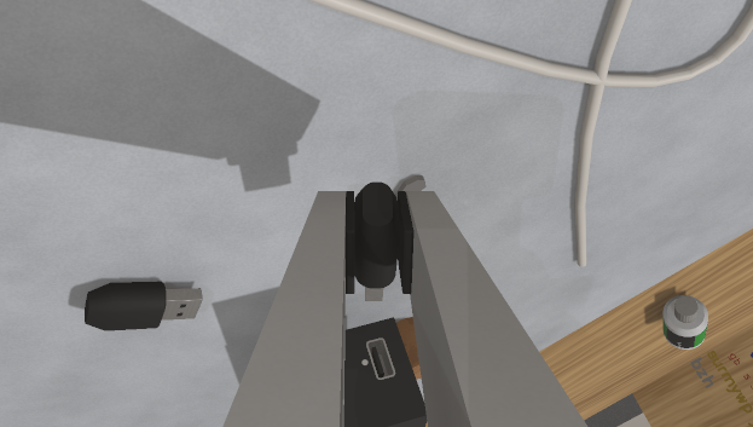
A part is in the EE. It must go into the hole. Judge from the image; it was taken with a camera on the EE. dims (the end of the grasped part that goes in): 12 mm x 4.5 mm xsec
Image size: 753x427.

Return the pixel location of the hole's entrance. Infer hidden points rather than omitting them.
(380, 358)

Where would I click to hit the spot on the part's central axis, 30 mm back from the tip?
(376, 214)

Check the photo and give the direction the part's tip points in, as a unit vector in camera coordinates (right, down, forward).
[0.00, 0.61, 0.79]

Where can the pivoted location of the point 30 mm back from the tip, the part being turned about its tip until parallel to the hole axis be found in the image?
(376, 214)

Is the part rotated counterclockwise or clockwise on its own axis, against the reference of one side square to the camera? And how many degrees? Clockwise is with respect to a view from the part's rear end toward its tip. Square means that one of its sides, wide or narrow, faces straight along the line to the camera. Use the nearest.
Counterclockwise, 3.9 deg

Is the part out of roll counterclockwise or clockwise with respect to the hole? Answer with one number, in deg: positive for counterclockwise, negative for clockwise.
-16.0

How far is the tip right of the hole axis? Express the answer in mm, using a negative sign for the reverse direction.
-3.8

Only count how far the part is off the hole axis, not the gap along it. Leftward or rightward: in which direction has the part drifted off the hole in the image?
Leftward

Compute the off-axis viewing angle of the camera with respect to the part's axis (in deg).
29.6 deg

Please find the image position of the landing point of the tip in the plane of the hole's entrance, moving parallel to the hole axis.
(368, 365)

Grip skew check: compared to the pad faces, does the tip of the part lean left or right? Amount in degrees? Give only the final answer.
0.0 deg

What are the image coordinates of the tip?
(373, 281)

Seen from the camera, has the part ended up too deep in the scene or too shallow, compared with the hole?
Too shallow

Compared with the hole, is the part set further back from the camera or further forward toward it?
Further forward

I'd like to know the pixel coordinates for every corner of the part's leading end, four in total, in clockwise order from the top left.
(364, 261), (381, 261), (382, 301), (364, 301)
